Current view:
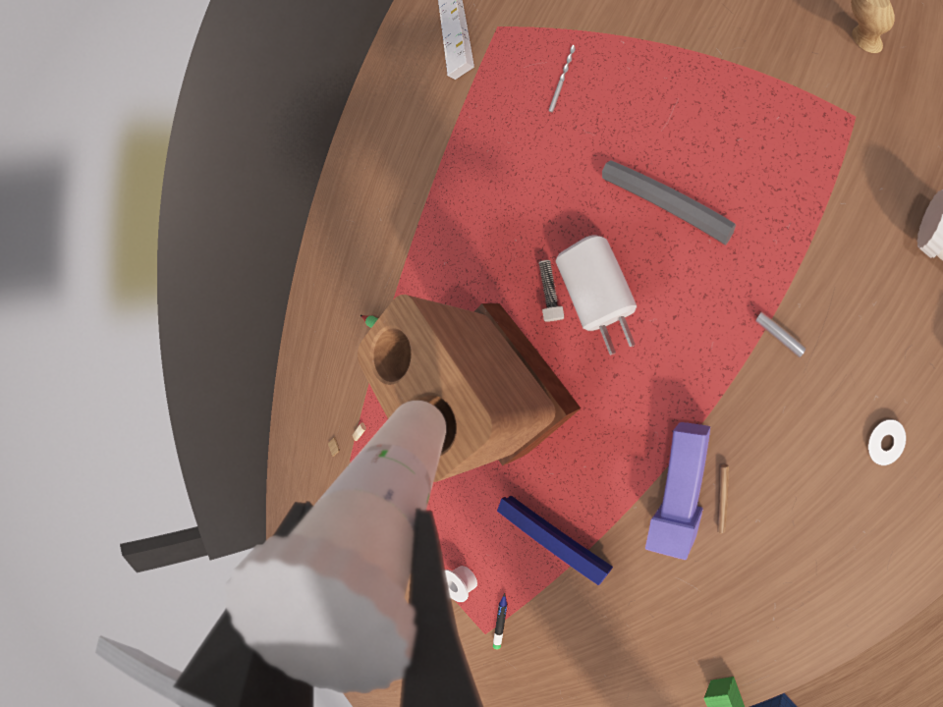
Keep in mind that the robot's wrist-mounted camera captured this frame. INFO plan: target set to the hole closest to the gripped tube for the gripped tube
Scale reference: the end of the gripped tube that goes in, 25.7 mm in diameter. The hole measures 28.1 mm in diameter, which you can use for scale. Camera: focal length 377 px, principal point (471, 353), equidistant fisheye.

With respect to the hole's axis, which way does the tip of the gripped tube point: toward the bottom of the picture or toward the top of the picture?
up
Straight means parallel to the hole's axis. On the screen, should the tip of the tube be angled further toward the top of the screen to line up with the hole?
No
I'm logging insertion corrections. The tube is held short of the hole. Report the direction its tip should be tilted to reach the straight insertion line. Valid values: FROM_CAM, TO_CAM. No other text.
TO_CAM
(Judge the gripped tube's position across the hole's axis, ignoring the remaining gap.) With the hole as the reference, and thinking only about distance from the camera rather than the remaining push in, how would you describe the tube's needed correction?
Closer to the camera
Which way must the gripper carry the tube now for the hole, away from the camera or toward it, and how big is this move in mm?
Toward the camera, 1.0 mm.
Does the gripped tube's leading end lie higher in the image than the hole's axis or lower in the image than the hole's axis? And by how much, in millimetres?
0.3 mm lower
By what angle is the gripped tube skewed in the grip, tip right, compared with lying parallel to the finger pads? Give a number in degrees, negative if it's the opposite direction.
0
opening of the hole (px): (430, 424)
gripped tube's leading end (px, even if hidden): (418, 427)
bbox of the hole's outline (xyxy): [408, 395, 454, 453]
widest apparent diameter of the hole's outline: 59 px
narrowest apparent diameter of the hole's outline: 45 px
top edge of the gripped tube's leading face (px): (413, 403)
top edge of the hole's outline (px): (425, 395)
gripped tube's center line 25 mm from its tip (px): (409, 444)
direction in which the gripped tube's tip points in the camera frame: [0.01, -0.09, 1.00]
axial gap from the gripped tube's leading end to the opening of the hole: 7.6 mm
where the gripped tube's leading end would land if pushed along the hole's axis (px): (428, 425)
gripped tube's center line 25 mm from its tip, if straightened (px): (378, 433)
